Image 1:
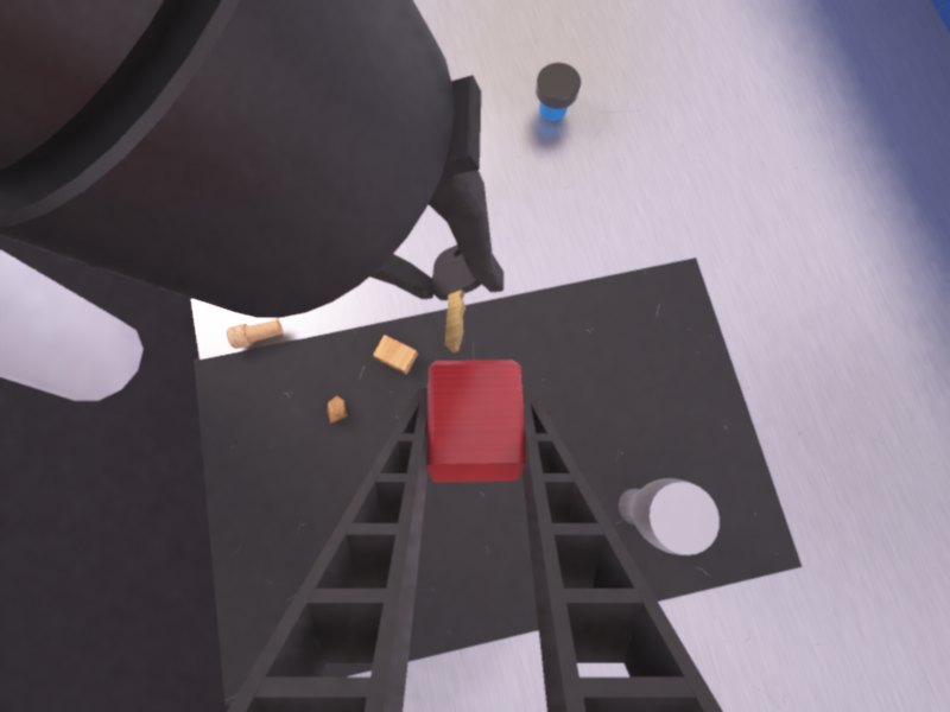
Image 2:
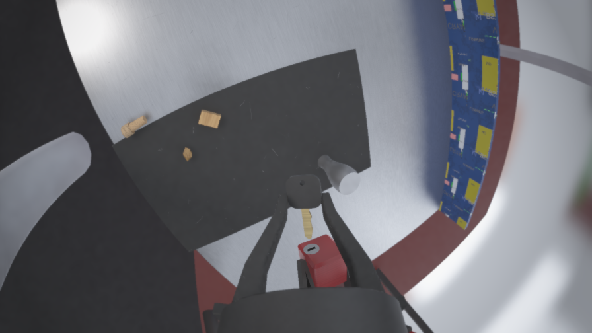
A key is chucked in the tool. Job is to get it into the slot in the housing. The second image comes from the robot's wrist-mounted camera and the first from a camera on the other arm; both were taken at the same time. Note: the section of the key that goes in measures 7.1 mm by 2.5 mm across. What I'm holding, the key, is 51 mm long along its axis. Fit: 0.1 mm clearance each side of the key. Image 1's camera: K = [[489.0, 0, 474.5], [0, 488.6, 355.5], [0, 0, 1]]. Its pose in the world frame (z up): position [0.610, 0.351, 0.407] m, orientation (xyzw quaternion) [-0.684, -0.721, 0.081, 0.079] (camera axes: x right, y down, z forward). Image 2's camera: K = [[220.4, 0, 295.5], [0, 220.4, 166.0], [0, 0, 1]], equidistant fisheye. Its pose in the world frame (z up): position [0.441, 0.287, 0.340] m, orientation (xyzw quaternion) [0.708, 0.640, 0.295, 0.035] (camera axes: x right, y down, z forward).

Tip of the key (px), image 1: (454, 350)
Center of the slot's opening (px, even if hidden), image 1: (454, 379)
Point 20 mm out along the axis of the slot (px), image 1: (453, 329)
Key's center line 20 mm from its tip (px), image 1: (456, 306)
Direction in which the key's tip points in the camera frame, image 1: [-0.03, 0.86, -0.50]
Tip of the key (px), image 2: (309, 238)
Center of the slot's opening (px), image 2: (311, 249)
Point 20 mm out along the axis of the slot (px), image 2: (308, 229)
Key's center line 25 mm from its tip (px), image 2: (306, 209)
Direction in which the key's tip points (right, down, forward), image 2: [0.13, 0.97, 0.21]
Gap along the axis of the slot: 12 mm
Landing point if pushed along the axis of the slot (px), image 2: (311, 249)
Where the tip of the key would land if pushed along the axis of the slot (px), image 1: (454, 379)

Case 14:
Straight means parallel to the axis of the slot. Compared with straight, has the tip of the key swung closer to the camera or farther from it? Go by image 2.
closer

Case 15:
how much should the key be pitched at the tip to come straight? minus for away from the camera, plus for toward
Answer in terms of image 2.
-8°

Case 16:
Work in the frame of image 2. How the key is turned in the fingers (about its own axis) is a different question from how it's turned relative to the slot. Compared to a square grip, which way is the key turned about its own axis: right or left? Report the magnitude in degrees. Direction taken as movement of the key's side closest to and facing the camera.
Unclear from this view: probably between 33 degrees left and 4 degrees left. A closer look or another angle would help.

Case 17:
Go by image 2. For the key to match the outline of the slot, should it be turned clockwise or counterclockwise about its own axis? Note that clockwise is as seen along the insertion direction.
Counterclockwise

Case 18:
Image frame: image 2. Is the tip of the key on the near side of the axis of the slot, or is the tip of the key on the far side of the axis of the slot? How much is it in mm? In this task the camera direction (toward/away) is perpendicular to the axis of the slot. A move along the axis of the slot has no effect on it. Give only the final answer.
0 mm

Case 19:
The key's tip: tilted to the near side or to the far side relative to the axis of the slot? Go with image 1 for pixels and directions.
Near side
